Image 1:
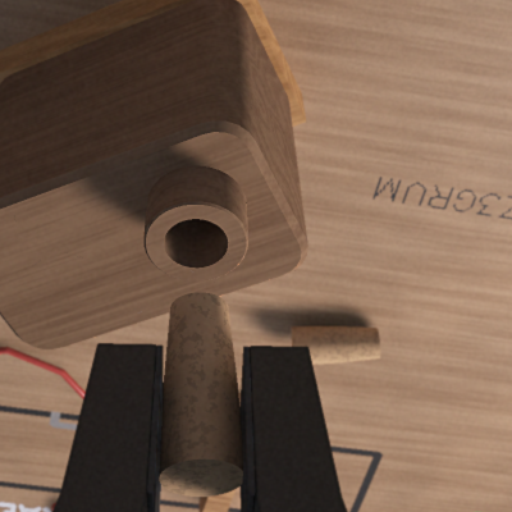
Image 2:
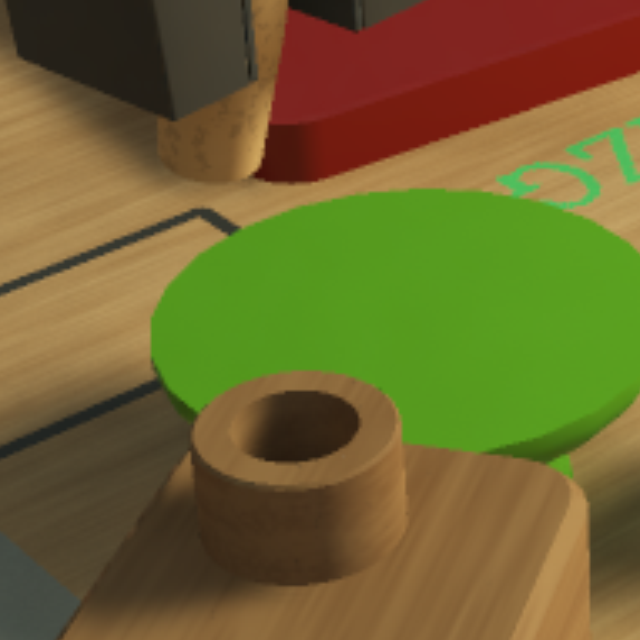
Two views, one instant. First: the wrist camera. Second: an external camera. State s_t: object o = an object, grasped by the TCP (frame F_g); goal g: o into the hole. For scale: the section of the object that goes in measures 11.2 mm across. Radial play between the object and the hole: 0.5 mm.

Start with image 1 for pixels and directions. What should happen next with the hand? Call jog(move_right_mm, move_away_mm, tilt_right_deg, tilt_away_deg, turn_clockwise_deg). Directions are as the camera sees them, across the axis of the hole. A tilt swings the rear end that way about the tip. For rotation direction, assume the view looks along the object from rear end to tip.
jog(-0.8, 8.9, -2, -11, 0)
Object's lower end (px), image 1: (199, 309)
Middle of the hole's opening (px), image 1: (196, 243)
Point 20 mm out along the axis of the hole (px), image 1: (194, 323)
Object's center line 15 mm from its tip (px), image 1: (200, 397)
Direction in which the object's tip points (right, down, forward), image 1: [-0.02, -0.67, 0.74]
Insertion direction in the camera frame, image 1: [0.01, -0.51, 0.86]
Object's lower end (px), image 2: (210, 153)
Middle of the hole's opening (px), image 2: (295, 425)
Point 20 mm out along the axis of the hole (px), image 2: (277, 239)
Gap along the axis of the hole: 25.4 mm
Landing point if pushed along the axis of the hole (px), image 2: (235, 389)
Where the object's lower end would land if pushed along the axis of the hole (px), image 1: (201, 207)
